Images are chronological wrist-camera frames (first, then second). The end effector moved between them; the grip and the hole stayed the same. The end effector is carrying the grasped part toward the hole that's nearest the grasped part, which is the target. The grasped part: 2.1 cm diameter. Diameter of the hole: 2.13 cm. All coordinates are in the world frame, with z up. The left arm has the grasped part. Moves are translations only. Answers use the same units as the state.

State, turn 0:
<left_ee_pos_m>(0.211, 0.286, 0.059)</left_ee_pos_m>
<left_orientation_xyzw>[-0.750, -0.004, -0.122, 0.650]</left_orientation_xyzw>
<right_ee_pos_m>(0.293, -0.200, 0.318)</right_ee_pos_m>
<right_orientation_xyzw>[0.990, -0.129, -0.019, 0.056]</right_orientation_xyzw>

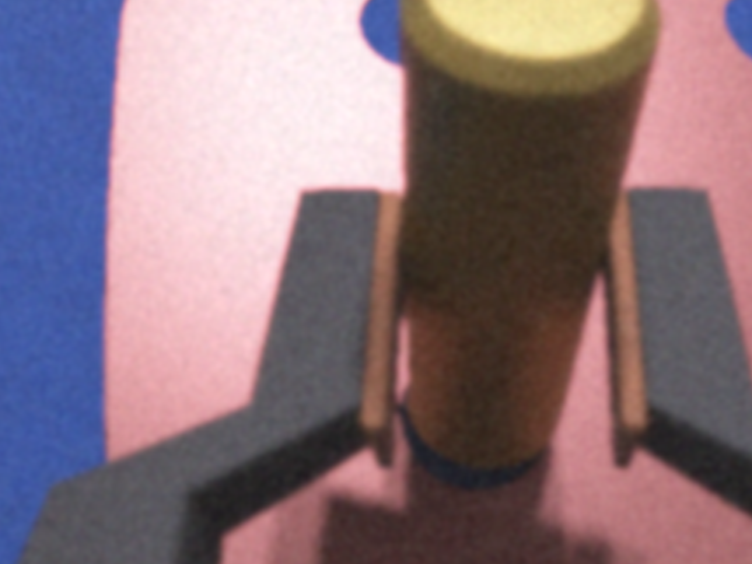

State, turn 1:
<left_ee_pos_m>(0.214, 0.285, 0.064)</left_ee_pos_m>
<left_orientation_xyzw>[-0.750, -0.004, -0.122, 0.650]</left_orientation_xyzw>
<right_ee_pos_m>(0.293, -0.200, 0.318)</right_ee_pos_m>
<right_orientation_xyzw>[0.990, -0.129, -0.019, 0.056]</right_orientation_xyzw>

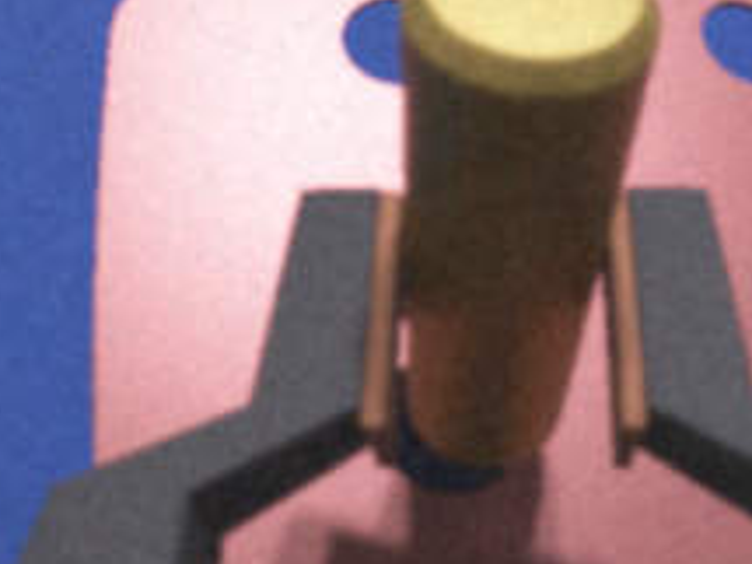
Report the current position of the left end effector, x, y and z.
(0.214, 0.285, 0.064)
